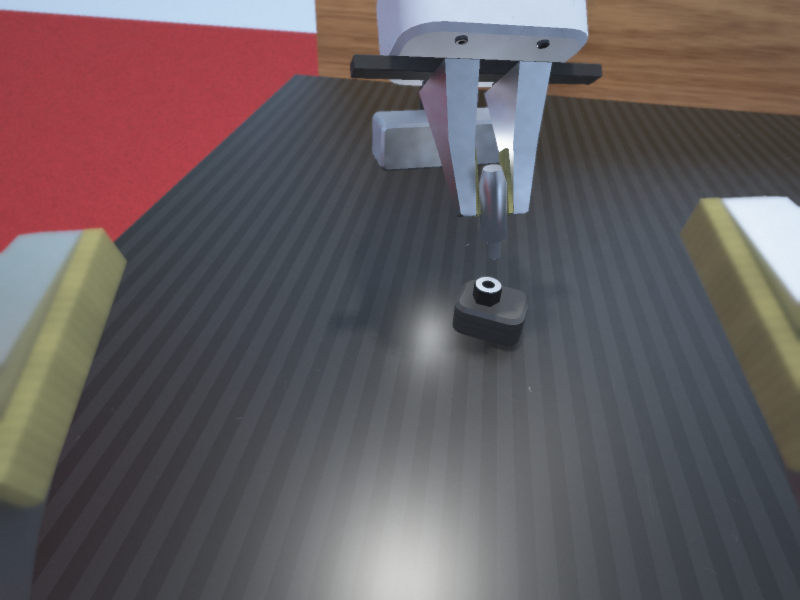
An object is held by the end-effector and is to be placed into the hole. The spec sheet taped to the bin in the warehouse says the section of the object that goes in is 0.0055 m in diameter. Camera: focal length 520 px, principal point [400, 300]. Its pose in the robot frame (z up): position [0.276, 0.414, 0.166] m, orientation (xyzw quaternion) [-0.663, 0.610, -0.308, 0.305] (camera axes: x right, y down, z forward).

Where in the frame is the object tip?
[494, 257]

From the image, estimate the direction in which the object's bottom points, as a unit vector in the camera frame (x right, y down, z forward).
[0.13, 0.80, 0.59]

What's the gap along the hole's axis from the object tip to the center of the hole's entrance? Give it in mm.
14.8 mm

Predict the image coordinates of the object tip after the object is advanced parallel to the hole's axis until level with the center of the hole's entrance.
[489, 284]

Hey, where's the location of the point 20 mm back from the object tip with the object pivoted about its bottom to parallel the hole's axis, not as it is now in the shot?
[501, 218]

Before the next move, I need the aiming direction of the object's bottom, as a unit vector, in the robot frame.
[-0.03, -0.17, -0.99]

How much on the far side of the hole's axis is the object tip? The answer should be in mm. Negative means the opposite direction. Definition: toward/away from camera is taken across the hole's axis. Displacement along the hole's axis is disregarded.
+0.4

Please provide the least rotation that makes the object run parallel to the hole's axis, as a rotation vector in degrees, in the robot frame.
[10, -2, 0]
